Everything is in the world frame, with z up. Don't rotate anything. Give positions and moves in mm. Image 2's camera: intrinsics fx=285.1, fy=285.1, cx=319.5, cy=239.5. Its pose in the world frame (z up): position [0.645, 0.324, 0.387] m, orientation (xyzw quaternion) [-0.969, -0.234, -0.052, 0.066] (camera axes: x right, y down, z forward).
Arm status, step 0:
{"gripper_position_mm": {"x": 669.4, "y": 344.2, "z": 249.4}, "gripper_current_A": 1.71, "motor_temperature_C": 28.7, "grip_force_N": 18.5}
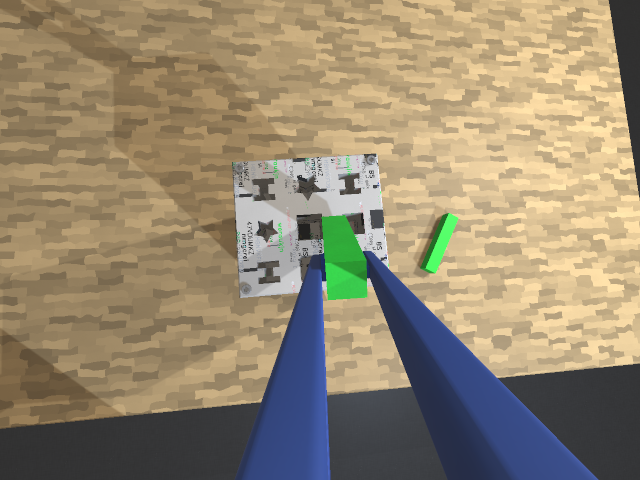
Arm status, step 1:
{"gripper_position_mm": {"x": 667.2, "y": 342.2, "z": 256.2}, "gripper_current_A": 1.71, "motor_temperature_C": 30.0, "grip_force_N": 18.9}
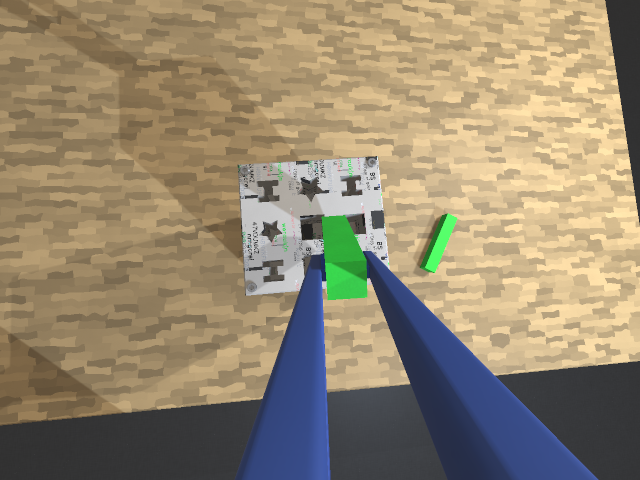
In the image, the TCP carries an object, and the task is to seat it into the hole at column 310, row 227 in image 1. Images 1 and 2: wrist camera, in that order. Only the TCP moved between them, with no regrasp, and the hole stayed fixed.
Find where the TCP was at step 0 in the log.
{"x": 669.4, "y": 344.2, "z": 249.4}
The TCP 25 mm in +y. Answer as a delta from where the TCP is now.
{"x": 0.0, "y": 25.0, "z": 0.0}
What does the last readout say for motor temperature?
30.0 C
